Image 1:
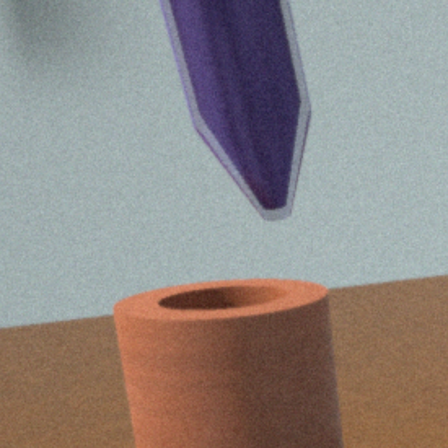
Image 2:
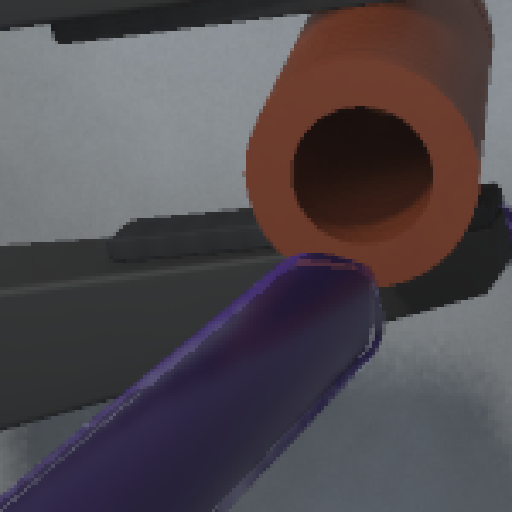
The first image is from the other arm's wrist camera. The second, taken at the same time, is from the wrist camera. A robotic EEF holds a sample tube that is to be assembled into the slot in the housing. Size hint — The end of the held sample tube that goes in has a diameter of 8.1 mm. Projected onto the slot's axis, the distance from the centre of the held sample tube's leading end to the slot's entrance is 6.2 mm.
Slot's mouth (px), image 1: [223, 297]

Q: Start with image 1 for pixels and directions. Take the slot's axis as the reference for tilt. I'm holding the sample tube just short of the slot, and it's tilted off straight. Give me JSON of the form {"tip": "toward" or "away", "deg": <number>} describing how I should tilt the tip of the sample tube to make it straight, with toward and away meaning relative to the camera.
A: {"tip": "toward", "deg": 13}

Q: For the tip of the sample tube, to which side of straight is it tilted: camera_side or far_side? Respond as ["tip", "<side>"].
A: ["tip", "far_side"]
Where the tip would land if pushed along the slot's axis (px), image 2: [368, 248]

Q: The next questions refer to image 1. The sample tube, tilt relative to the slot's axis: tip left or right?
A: Right

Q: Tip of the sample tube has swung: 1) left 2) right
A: 2

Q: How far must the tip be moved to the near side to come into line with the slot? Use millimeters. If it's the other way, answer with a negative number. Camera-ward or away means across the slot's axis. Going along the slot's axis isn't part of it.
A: -2

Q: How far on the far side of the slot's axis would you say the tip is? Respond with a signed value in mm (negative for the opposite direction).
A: -2
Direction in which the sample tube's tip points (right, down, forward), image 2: [0.27, -0.38, 0.88]
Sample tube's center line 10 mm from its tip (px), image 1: [244, 79]
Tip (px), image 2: [361, 278]
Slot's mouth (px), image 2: [362, 176]
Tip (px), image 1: [276, 216]
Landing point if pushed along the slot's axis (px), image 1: [286, 297]
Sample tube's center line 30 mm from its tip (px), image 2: [168, 459]
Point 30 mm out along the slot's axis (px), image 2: [318, 330]
